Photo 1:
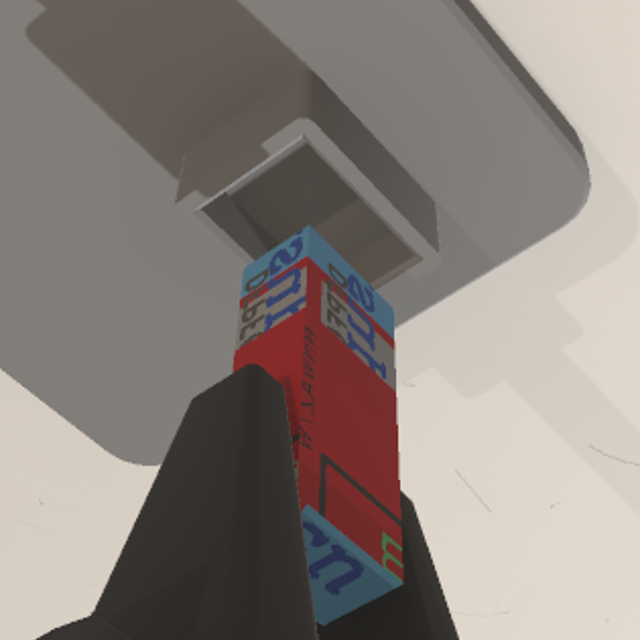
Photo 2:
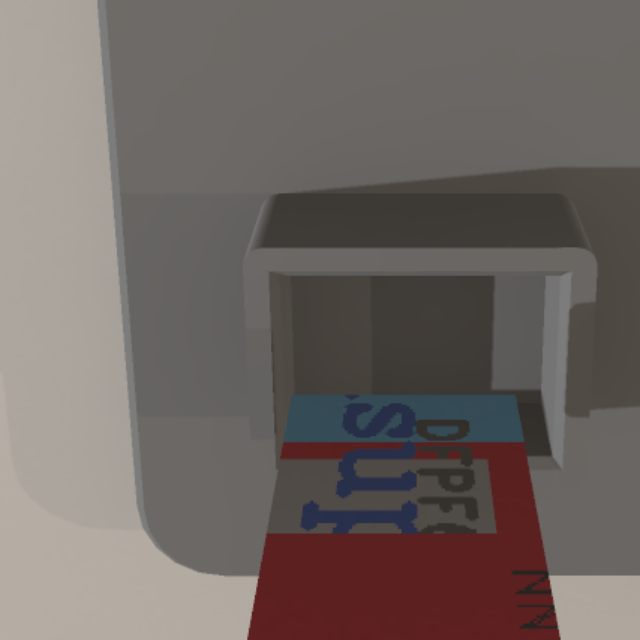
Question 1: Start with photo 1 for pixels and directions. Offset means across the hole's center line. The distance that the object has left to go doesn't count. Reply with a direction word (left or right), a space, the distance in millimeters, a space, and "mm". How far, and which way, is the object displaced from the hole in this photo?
right 1.5 mm
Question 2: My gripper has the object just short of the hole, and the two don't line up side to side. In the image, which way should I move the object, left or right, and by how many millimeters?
Left, 1.5 mm
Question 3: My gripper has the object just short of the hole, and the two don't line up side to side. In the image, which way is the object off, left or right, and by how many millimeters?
Right, 1.5 mm
